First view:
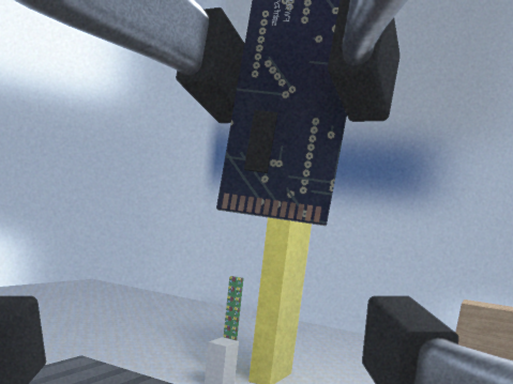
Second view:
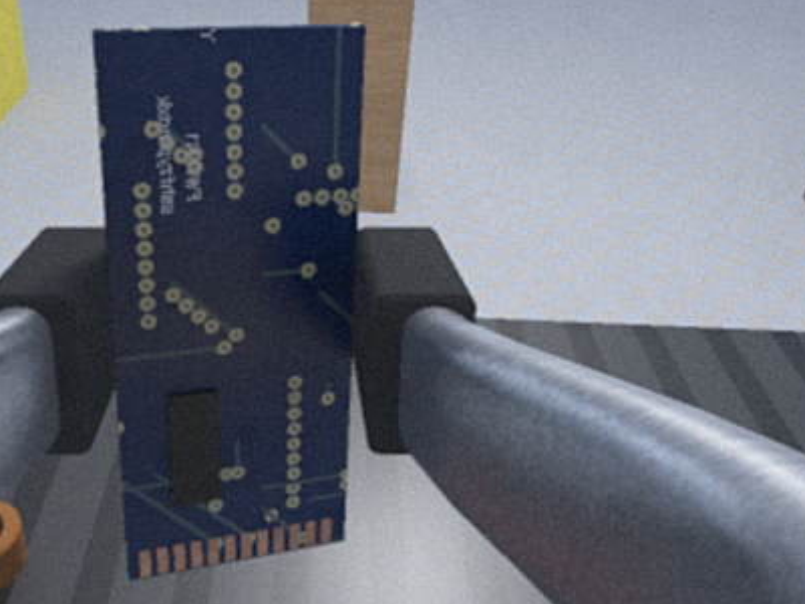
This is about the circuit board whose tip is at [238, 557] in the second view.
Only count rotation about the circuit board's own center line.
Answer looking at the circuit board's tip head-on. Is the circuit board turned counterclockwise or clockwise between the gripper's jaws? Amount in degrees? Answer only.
clockwise, 16°
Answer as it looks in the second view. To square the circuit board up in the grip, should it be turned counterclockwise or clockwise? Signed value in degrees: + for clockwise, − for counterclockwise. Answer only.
16
